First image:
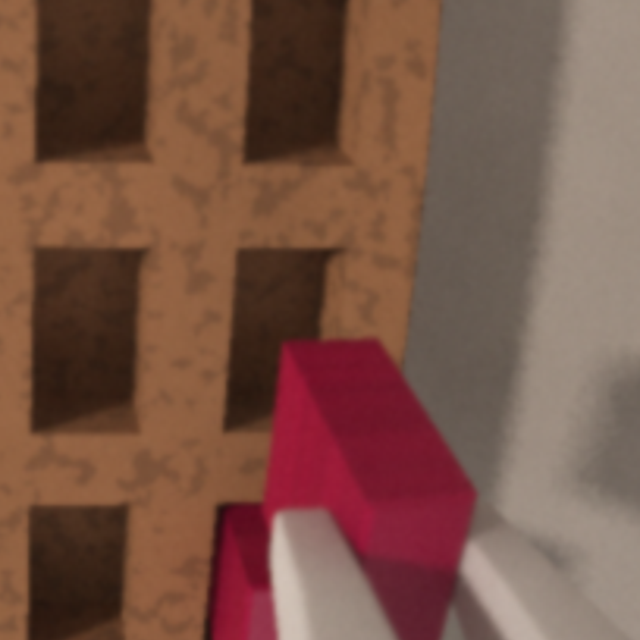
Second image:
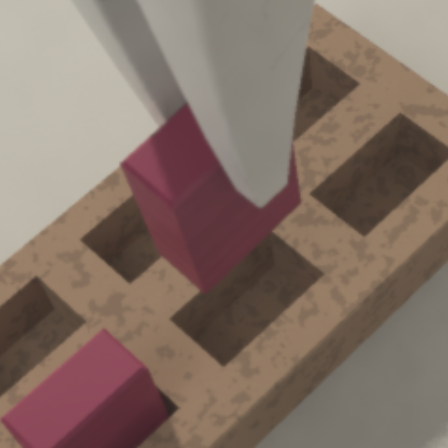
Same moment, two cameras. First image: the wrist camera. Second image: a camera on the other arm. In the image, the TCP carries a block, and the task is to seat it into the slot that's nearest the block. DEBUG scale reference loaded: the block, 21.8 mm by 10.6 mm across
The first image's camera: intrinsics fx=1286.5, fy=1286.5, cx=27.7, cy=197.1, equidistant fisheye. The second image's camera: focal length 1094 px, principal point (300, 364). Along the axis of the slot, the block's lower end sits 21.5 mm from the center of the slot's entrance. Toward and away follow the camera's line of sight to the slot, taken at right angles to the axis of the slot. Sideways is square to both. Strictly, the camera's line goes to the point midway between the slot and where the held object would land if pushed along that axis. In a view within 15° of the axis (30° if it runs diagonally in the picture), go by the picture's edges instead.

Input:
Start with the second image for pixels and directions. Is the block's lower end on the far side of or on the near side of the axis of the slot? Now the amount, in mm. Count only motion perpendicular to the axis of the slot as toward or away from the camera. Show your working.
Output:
The second image: leading end at (231, 230), slot at (247, 296)
The first image: leading end at (317, 423), slot at (284, 343)
Let g be the gap along the axis, d the offset away from the second image's camera, and s the offset to the right in the second image
s ≈ -0.4 mm
In the second image it looks 10.9 mm out along the axis: 0.49 g + 0.87 d = 10.9
In the first image it looks 9.6 mm out along the axis: 0.46 g - 0.79 d - 0.41 s = 9.6
Solving: g = 21.4 mm, d = 0.5 mm
Final answer: 0.5 mm to the far side
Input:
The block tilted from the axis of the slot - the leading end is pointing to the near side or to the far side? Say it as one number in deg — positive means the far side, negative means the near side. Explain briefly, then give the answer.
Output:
Leading end at (231, 230)
20 mm back along its center line: (213, 168)
If it were straight, that would be at (215, 156)
The difference has a component of 11.0 px to the near side
At about 5.68 px/mm, that's 11.0 / 5.68 = 1.9 mm
Its back end leans asin(1.9 / 20) = 5° that way, so its leading end points to the far side
Final answer: 5
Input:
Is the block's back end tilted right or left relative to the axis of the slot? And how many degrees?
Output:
2° left
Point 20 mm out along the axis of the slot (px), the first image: (320, 417)
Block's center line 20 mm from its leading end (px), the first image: (371, 532)
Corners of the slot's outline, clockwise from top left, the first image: (236, 247), (349, 247), (328, 431), (222, 433)
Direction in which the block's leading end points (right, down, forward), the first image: [-0.08, -0.38, 0.92]
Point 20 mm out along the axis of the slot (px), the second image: (234, 237)
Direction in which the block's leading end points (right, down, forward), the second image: [0.06, 0.33, 0.94]
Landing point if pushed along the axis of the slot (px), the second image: (244, 294)
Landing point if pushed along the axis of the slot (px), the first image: (279, 343)
